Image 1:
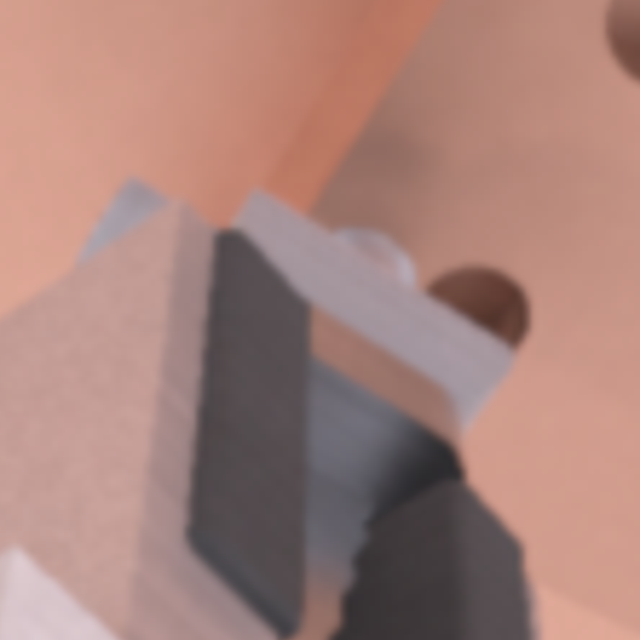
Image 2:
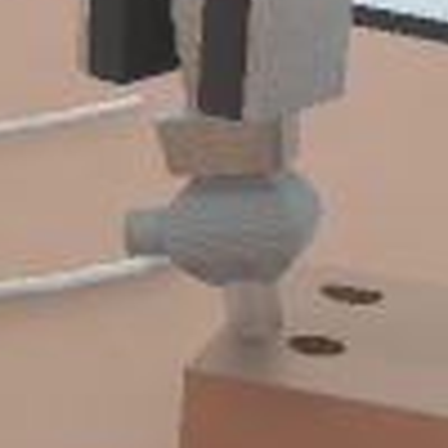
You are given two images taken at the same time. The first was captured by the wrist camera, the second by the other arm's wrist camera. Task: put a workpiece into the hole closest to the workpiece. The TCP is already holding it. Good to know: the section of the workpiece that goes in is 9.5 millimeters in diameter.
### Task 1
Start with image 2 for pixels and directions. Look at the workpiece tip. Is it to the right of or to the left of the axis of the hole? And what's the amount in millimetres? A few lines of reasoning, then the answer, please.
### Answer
Tip at (255, 330), hole at (316, 345)
Gap along the axis ≈ 1.3 mm
Pushed straight in, it lands at (254, 337)
Its miss has a component of 62.3 px left
Scale that way ≈ 6.04 px/mm
Offset = 62.3 / 6.04 = 10.3 mm
Answer: Left, 10.3 mm

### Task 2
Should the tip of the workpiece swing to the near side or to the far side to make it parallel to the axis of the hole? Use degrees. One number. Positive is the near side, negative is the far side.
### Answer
-3
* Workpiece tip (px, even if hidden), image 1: (358, 282)
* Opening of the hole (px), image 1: (471, 319)
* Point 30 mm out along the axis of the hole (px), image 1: (505, 513)
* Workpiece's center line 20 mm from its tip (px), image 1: (320, 375)
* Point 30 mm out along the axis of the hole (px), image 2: (334, 169)
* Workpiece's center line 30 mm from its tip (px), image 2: (233, 152)
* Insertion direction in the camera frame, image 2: [-0.05, 0.93, 0.37]
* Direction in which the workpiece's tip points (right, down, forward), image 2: [0.15, 0.95, 0.28]
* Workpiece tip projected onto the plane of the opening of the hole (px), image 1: (358, 275)
